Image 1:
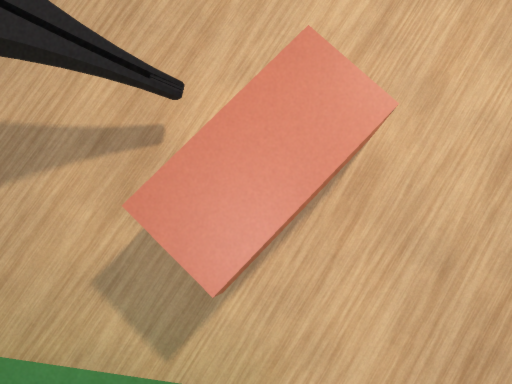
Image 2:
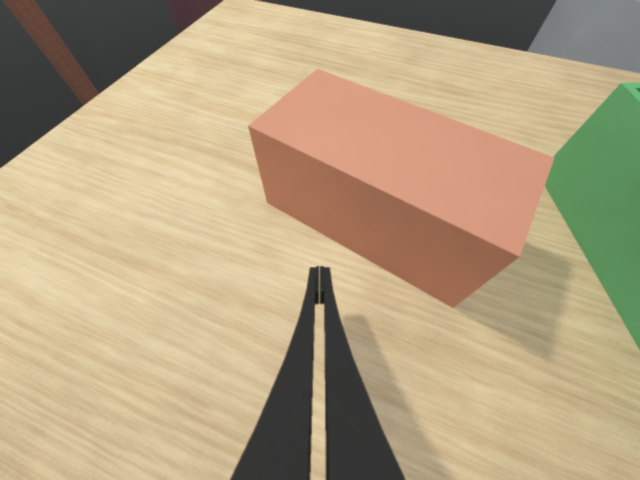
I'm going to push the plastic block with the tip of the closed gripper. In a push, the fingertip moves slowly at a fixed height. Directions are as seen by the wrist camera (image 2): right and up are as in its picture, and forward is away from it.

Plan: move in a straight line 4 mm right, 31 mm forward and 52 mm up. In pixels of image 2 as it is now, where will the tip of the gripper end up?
(328, 162)

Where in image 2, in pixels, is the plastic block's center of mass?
(383, 184)

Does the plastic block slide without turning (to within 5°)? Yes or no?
No
